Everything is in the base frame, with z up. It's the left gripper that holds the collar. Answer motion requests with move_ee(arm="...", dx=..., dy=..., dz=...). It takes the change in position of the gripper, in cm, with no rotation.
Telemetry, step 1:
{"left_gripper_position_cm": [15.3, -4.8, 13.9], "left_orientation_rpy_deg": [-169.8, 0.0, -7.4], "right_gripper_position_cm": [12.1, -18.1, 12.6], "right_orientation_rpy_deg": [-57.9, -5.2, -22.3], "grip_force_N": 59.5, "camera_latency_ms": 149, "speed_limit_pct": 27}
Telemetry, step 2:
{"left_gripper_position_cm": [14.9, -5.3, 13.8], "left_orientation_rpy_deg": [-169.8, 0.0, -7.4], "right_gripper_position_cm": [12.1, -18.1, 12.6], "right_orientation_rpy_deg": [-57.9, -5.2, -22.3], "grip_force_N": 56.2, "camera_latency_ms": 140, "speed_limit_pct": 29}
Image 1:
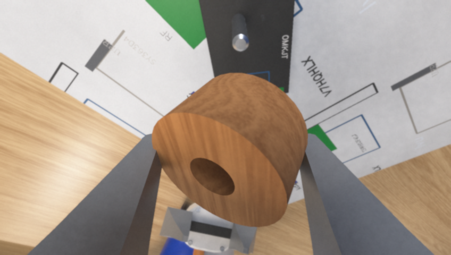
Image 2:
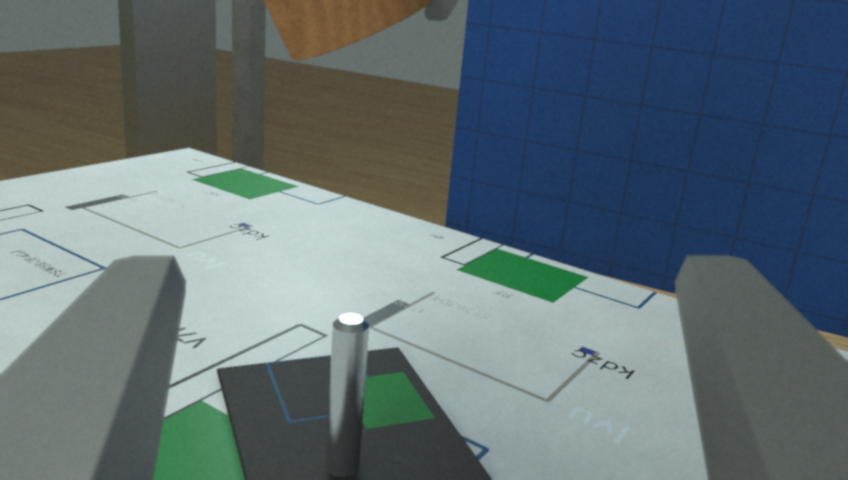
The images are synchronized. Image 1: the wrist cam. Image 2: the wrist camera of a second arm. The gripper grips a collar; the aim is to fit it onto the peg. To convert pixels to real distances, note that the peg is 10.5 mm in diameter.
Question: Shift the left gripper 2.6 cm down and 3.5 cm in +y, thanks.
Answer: move_ee(arm="left", dx=0.0, dy=3.5, dz=-2.6)
